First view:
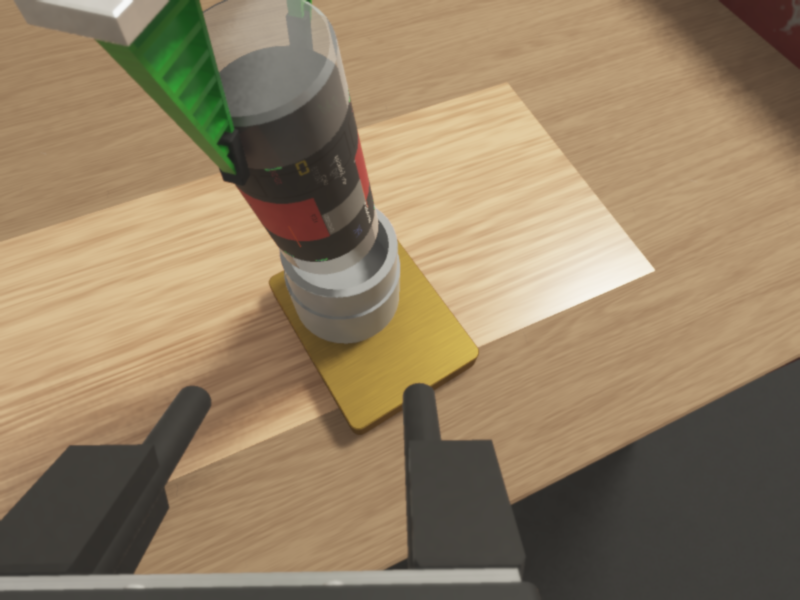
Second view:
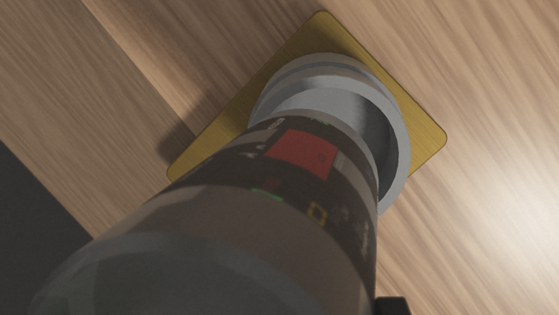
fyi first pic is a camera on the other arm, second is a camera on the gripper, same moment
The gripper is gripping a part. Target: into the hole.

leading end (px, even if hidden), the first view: (327, 228)
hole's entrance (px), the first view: (338, 244)
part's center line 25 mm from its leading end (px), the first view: (317, 204)
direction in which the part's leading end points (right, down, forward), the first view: [0.07, 0.34, 0.94]
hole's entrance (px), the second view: (326, 158)
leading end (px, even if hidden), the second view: (302, 181)
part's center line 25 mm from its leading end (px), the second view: (290, 204)
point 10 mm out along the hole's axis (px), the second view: (326, 166)
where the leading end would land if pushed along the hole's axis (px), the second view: (304, 157)
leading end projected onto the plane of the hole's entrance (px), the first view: (333, 257)
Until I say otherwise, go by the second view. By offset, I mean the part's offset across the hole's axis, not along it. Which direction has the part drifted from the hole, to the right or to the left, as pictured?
It has drifted to the left.
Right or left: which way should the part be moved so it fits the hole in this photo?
right
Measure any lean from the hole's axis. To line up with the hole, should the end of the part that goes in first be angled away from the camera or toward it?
toward
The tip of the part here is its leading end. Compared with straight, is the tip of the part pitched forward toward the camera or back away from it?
The tip is pitched back away from the camera.
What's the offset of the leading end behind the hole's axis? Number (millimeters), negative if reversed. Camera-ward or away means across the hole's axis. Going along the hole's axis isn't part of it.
-0.4
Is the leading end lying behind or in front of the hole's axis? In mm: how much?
in front, 0.4 mm
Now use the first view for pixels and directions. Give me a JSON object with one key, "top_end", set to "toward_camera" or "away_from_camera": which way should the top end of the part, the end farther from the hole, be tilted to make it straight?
{"top_end": "away_from_camera"}
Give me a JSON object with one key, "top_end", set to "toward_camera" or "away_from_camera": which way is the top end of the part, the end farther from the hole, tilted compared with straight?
{"top_end": "toward_camera"}
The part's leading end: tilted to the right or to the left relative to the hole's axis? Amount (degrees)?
right, 6 deg
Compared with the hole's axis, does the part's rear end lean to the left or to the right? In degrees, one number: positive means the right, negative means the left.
-6
